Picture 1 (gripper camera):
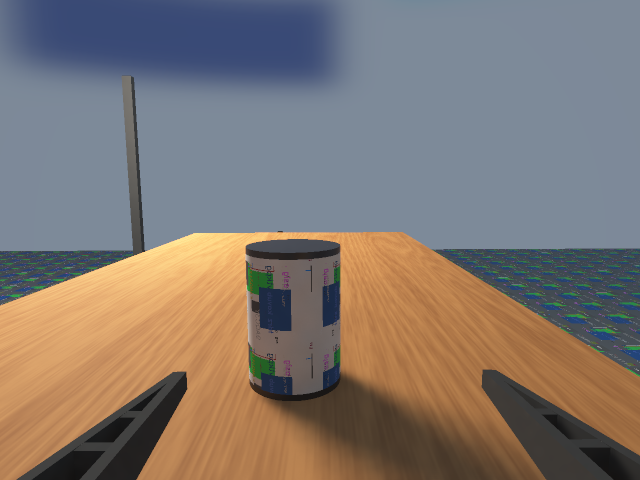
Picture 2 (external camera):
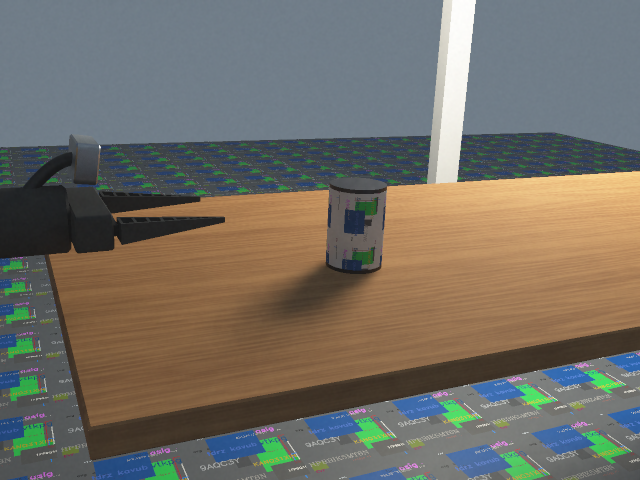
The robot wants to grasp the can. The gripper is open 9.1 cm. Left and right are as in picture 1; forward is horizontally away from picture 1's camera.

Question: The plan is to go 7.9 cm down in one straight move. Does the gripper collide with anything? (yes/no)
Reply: yes
